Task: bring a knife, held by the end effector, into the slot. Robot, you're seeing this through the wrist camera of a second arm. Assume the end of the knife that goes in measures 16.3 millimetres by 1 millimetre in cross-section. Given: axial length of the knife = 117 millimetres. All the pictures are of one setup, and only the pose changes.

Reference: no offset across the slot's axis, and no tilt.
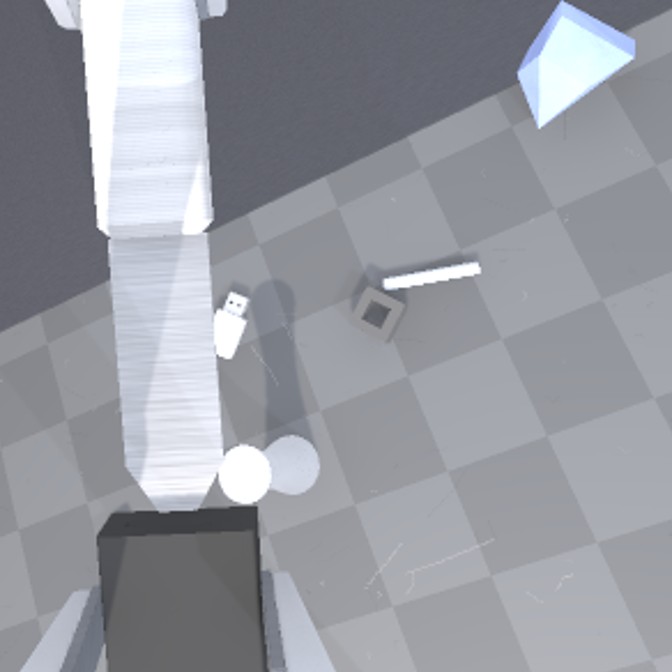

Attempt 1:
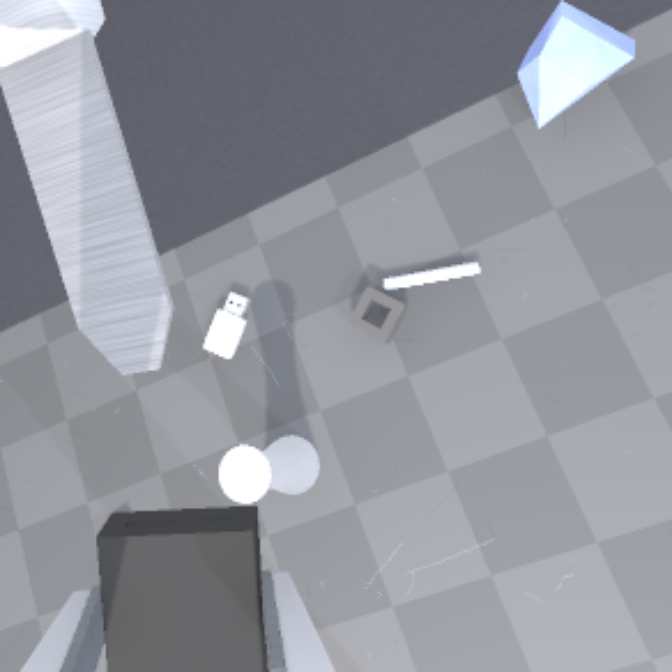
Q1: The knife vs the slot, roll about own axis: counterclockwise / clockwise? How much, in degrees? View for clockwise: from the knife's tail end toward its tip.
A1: 22.8 degrees clockwise
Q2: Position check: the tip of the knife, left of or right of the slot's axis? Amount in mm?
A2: 4.0 mm left
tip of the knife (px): [141, 371]
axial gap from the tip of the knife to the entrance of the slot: 28.5 mm

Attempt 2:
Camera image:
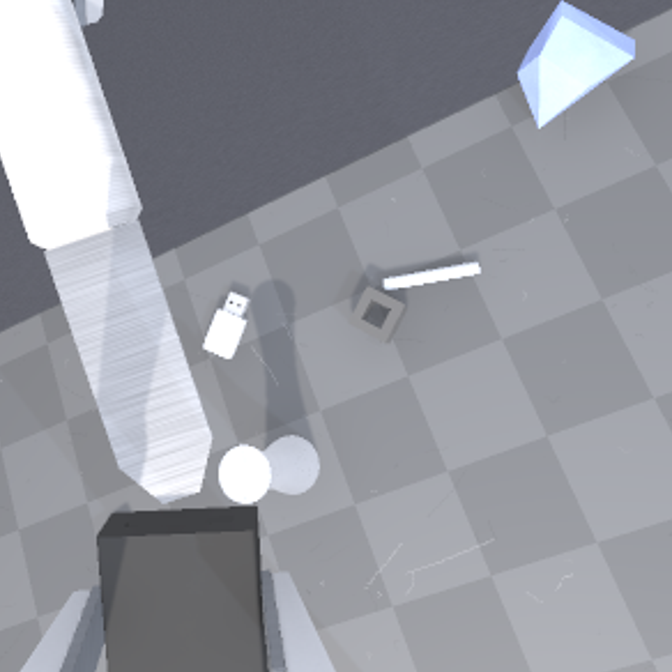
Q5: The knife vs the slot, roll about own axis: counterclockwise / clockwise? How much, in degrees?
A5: 1.9 degrees counterclockwise
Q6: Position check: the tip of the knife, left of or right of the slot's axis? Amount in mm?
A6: 0.7 mm right
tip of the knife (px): [181, 497]
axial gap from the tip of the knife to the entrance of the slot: 4.0 mm

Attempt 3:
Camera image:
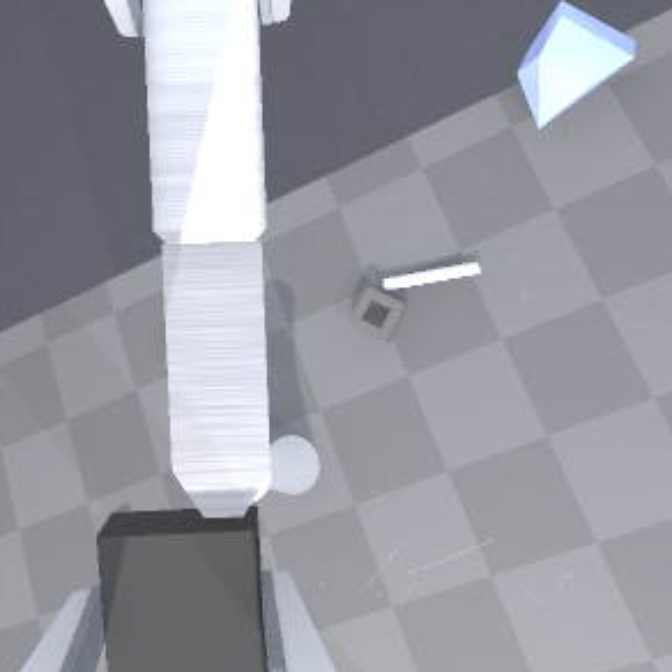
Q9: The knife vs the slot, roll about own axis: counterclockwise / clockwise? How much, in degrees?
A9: 0.4 degrees counterclockwise
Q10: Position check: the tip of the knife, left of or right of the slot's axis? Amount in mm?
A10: 7.4 mm right
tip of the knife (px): [223, 516]
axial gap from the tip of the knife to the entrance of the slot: 0.2 mm

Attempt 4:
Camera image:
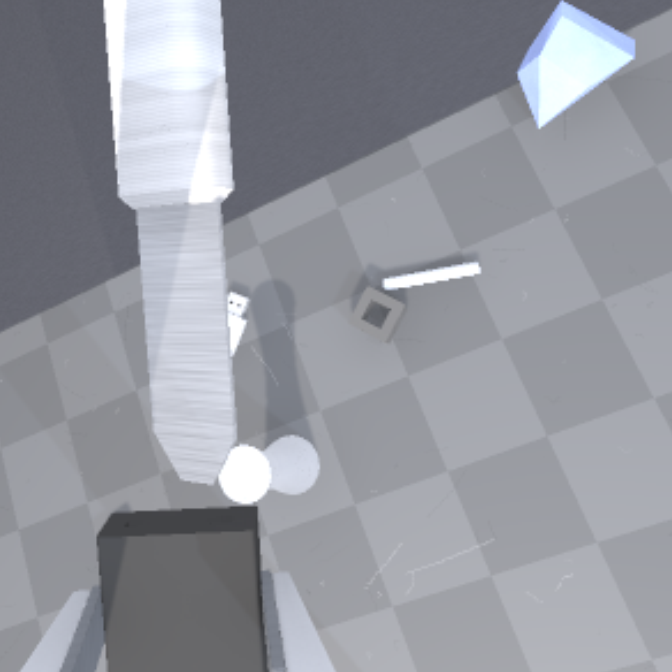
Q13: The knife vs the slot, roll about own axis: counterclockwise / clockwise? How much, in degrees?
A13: 27.5 degrees clockwise
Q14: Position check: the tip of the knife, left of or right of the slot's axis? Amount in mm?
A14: 3.5 mm right
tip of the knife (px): [197, 481]
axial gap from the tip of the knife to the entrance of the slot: 6.5 mm

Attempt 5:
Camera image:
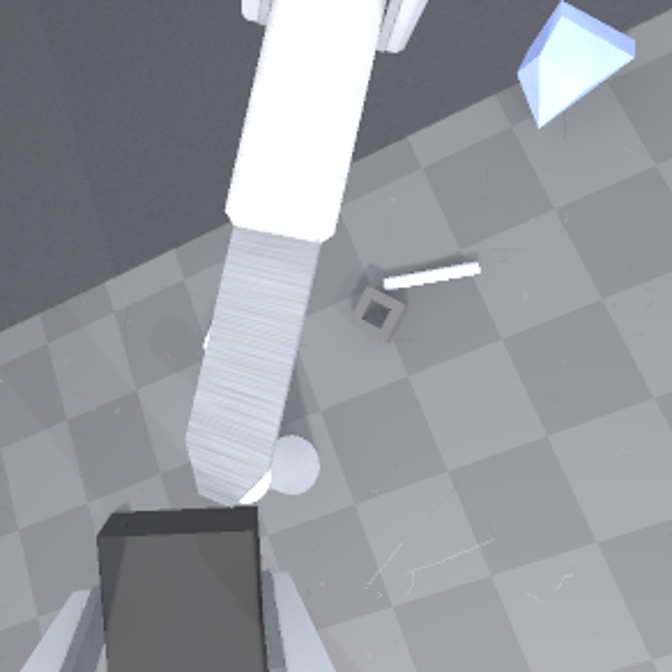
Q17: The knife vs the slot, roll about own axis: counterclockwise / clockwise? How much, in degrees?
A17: 24.5 degrees clockwise
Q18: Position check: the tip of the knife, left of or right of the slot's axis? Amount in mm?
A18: 6.3 mm right
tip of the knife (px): [216, 500]
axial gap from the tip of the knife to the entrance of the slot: 2.8 mm

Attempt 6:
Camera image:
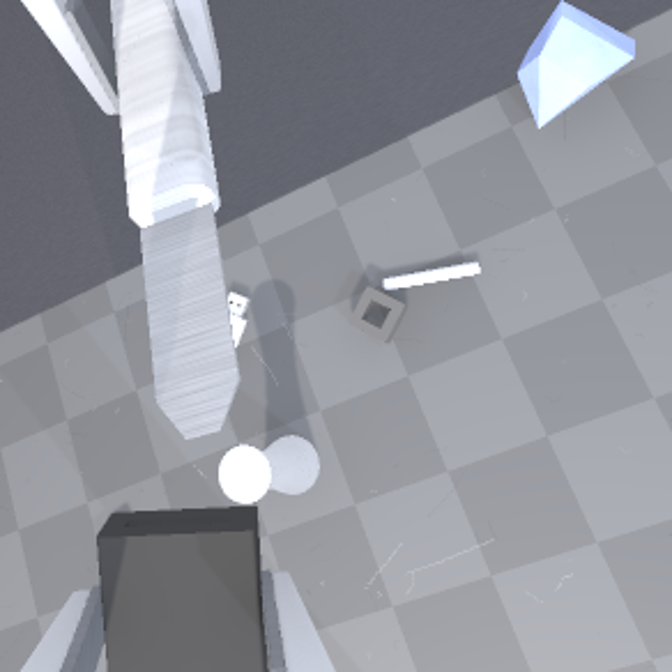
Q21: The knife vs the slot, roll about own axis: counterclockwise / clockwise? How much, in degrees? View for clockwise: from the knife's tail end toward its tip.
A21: 15.0 degrees clockwise
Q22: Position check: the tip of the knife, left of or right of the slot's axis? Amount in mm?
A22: 5.1 mm right
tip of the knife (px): [203, 435]
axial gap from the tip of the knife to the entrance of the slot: 12.7 mm

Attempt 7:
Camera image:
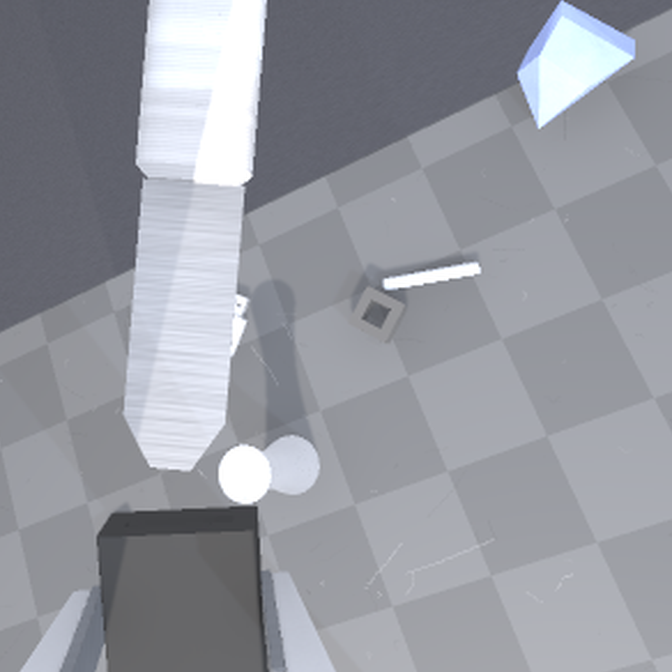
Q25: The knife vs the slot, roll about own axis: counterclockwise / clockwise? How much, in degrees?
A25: 0.2 degrees counterclockwise
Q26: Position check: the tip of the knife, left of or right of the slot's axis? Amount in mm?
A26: 0.8 mm left
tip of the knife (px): [170, 468]
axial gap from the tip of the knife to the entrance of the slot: 10.4 mm
